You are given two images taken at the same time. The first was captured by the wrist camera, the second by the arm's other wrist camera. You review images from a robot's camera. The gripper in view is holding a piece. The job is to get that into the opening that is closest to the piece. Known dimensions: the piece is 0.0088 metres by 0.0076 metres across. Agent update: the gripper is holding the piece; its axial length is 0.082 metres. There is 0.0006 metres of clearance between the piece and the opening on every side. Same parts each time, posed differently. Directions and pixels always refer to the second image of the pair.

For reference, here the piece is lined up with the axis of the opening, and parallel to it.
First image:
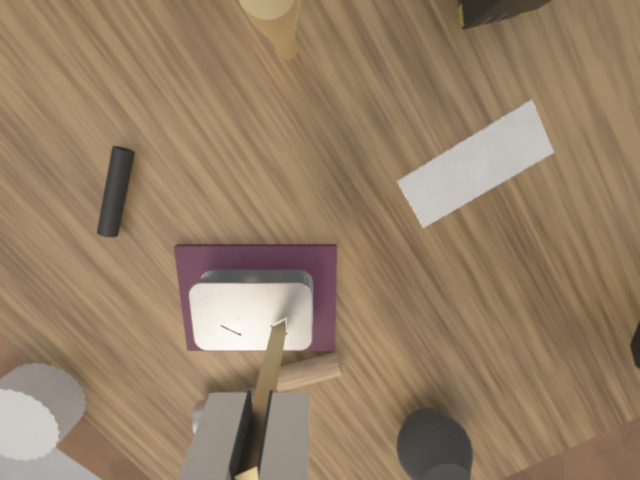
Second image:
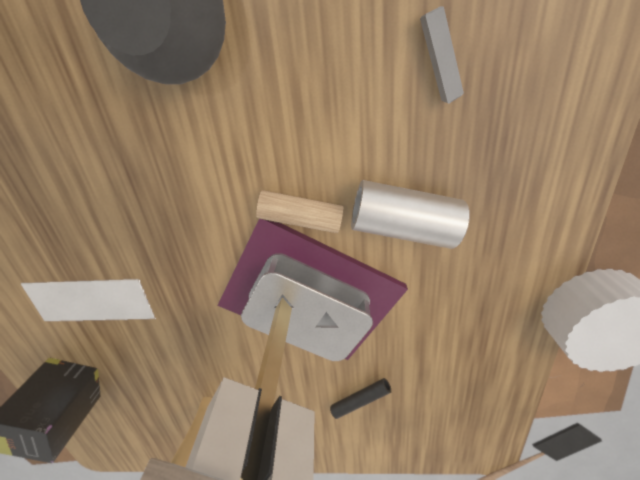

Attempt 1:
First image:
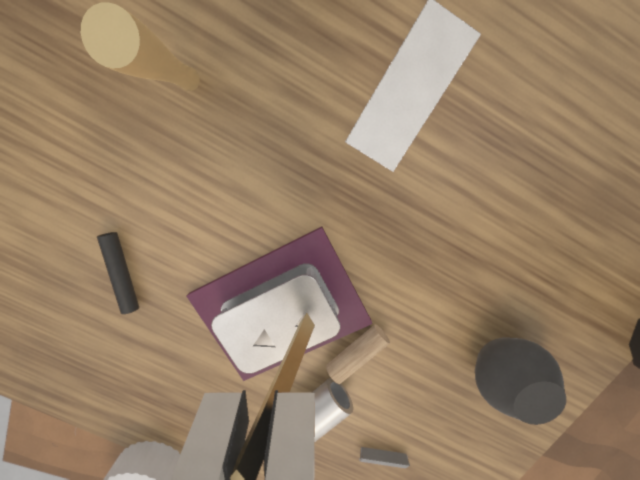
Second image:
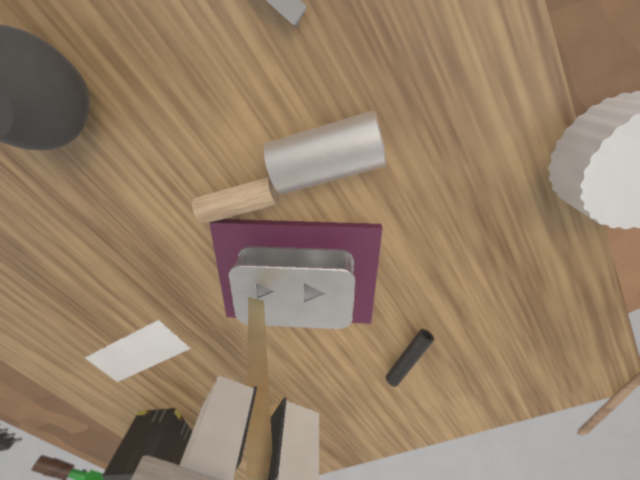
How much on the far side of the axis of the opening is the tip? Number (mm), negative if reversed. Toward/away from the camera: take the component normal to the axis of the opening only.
4
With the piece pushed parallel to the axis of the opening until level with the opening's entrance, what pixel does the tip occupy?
[256, 295]
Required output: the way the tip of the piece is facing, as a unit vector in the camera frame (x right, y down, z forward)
[-0.18, -0.49, 0.85]
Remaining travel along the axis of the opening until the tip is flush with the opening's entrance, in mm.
5 mm

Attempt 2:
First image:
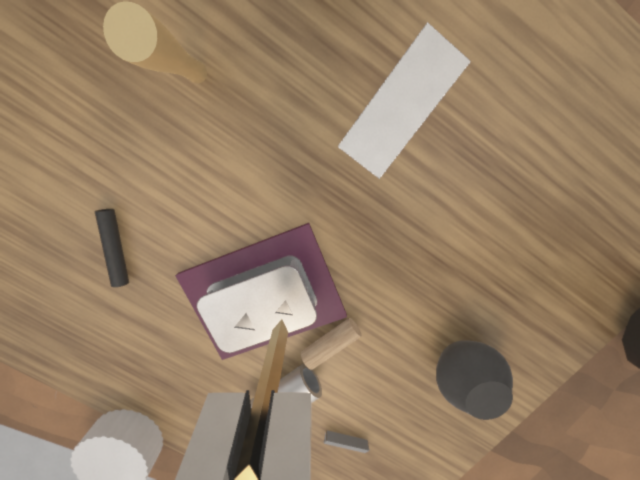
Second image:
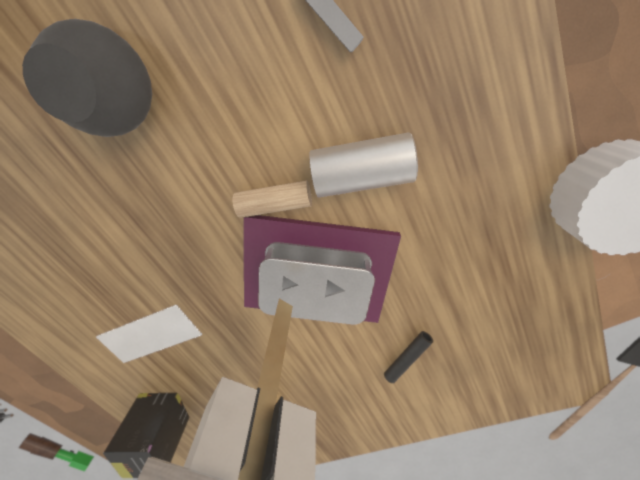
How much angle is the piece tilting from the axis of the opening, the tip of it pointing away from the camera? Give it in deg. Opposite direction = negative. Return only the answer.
0
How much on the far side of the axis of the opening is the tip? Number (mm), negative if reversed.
0
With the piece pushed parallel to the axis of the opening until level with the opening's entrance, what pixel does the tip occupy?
[288, 283]
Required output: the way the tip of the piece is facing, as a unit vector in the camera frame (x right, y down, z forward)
[0.05, -0.48, 0.88]
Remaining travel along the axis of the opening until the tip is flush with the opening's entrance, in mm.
19 mm
